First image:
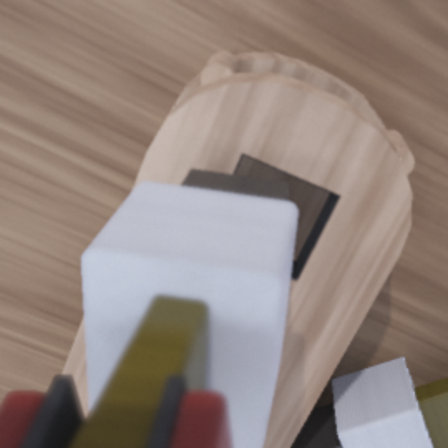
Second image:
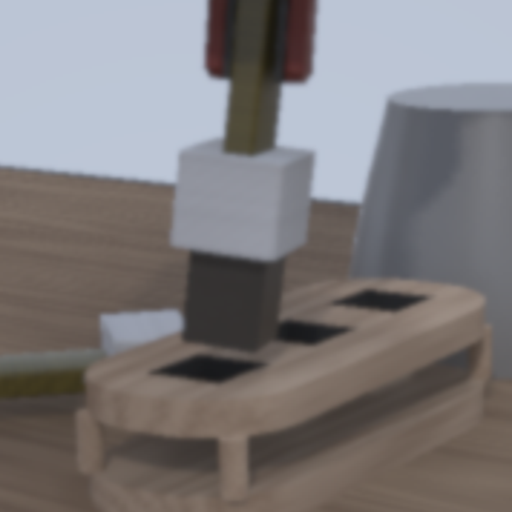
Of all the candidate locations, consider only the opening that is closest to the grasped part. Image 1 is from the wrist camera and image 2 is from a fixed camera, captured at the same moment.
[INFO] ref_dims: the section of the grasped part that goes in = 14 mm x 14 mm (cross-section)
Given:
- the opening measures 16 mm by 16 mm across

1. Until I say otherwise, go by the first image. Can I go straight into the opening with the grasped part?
No. Tilt the grasped part's rear end 7° right and 3° to the near side, pivoting on its tip. Turn it 18° clockwise, as seen from its rear end. Move the grasped part 5 mm right and 3 mm to the far side. Then push it straight in.
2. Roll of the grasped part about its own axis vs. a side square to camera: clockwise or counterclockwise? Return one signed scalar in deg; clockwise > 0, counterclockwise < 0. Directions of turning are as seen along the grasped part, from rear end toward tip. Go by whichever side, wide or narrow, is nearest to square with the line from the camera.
-16
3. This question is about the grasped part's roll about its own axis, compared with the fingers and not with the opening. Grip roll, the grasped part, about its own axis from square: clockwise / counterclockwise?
clockwise
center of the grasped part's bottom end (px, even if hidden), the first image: (238, 217)
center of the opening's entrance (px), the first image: (270, 220)
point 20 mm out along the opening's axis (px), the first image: (268, 281)
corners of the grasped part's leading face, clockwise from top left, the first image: (194, 169), (288, 182), (279, 263), (191, 250)
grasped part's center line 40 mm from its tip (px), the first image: (163, 400)
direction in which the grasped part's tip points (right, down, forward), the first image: [0.05, -0.47, 0.88]
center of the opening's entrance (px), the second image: (208, 368)
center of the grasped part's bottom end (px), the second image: (229, 341)
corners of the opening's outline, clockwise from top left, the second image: (147, 373), (197, 353), (268, 363), (219, 384)
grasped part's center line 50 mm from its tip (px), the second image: (258, 60)
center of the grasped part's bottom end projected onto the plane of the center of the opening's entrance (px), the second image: (230, 373)
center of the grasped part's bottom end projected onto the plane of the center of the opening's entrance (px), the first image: (240, 202)
